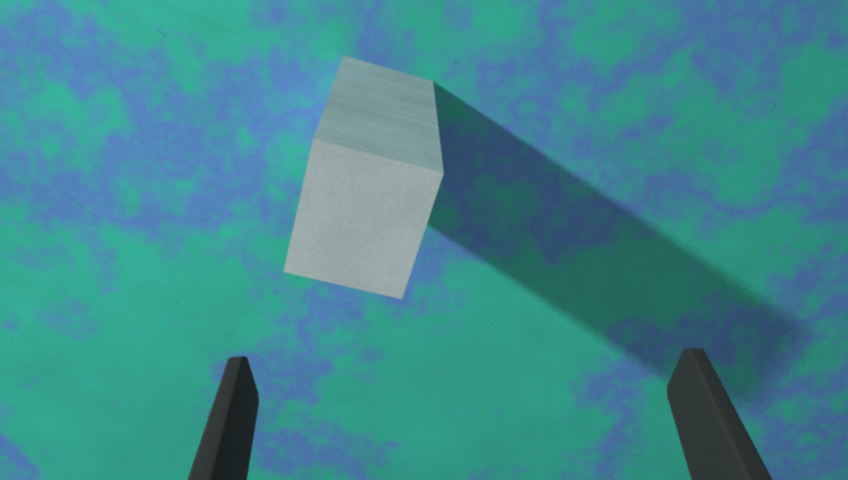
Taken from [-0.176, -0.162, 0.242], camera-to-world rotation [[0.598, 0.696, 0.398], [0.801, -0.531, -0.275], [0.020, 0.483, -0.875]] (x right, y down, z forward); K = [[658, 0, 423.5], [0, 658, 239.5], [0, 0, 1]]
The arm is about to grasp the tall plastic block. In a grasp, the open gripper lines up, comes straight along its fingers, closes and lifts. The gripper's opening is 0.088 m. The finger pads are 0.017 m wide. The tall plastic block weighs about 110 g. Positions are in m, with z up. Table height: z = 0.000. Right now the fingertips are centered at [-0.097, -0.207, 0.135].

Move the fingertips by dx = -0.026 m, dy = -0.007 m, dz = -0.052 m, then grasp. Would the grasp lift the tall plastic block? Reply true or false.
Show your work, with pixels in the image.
Open fingertips: [204, 197] and [536, 192]
Their height above the table: 0.082 m
Way in: clear.
The fingers overlap it by 0.007 m from their tips.
Width at the pads: 0.039 m
Once gripped, the pads press on it about 5° from head-on.
Weight: about 110 g
Center of mass: [369, 162]
The pads can hold that.
Answer: true

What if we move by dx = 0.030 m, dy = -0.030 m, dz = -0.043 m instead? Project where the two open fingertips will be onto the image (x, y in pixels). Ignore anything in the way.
[280, 390] and [578, 384]

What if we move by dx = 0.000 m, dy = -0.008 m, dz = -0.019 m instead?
[245, 337] and [616, 331]

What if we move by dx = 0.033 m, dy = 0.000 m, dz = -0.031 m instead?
[361, 375] and [687, 369]

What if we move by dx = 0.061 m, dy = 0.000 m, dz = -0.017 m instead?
[425, 474] and [753, 467]

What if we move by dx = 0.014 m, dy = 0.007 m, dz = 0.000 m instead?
[323, 400] and [733, 392]

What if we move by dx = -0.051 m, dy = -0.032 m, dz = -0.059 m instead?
[80, 171] and [408, 166]

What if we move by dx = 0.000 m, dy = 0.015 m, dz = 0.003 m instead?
[305, 350] and [749, 342]

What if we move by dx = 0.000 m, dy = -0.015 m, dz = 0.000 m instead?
[200, 410] and [610, 402]
